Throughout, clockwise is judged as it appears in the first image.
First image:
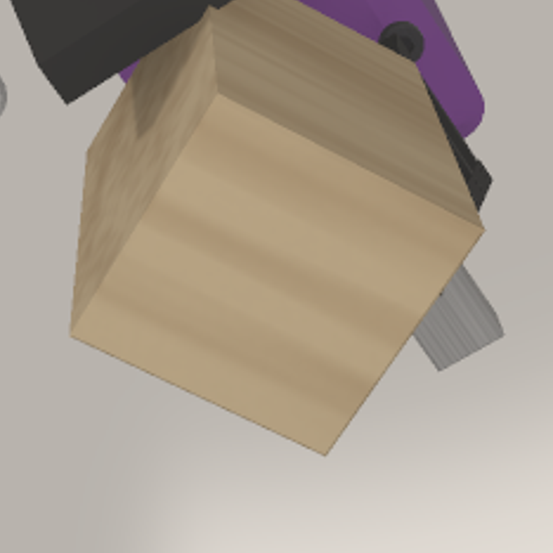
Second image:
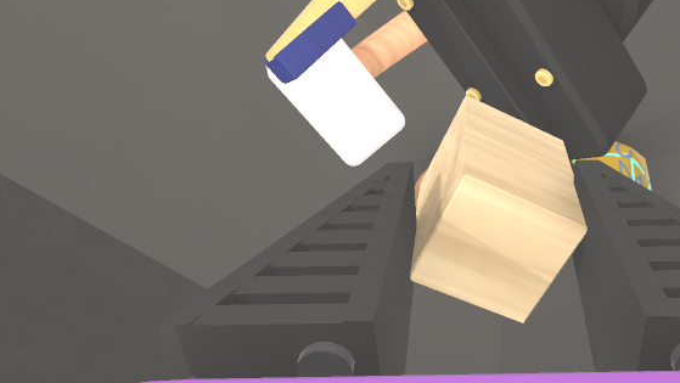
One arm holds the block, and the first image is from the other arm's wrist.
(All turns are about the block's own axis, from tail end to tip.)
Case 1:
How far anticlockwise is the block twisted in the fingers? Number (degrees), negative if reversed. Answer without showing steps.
27.1
